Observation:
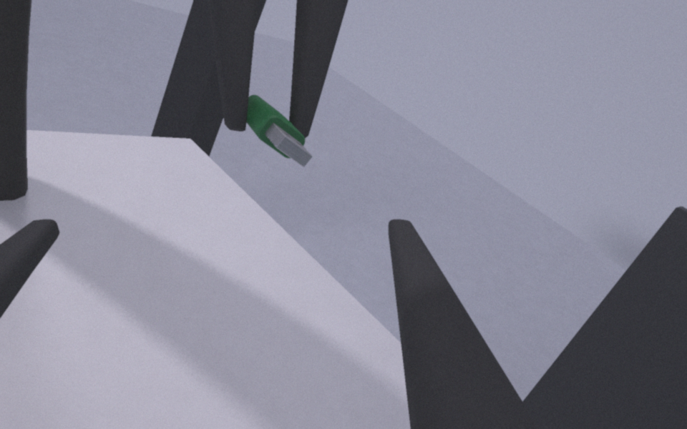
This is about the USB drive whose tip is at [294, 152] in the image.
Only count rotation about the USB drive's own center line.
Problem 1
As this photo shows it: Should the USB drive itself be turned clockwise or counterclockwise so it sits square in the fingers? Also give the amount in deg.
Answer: 26 deg counterclockwise

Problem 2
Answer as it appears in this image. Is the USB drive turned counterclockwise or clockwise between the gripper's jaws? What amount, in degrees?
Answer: 26 deg clockwise
